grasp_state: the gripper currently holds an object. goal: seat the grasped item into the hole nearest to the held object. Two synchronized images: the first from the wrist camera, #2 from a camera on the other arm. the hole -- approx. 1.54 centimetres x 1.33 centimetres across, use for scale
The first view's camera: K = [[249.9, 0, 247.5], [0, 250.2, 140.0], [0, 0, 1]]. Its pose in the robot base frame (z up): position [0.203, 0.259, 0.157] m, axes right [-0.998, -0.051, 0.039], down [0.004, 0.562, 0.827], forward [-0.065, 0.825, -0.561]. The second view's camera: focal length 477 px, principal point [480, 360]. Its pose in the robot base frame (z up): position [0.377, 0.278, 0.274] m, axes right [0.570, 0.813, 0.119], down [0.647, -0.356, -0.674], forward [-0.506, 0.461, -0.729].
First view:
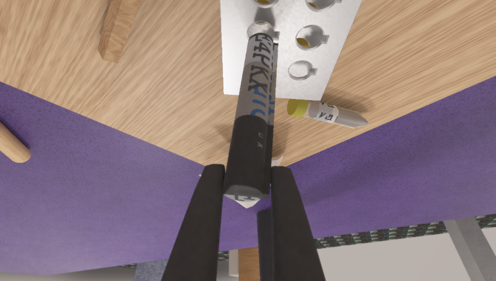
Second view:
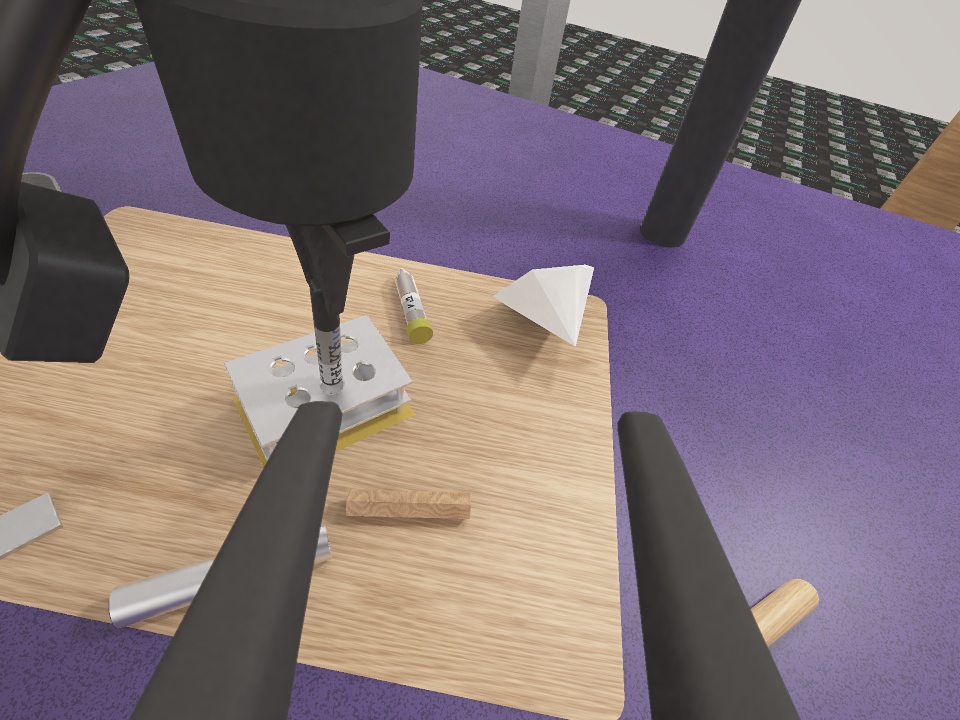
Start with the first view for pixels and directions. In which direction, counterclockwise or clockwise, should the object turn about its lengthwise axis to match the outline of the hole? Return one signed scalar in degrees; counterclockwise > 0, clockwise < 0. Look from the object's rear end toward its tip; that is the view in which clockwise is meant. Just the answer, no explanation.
-2

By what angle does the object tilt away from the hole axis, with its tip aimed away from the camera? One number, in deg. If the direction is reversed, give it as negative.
0
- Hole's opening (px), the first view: [260, 34]
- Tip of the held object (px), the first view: [260, 44]
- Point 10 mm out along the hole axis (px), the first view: [260, 46]
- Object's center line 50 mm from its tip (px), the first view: [250, 124]
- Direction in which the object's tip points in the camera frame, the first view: [0.10, -0.82, 0.56]
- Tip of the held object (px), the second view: [331, 376]
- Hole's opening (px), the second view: [332, 384]
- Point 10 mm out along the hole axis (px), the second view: [331, 374]
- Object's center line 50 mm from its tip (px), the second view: [326, 323]
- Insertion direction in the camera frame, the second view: [-0.17, 0.62, 0.77]
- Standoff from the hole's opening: 8.3 mm
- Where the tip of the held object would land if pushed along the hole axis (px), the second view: [332, 384]
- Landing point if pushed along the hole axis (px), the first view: [261, 35]

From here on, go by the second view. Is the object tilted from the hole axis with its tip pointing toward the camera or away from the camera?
Away

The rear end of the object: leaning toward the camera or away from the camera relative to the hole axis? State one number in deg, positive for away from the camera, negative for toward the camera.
-3
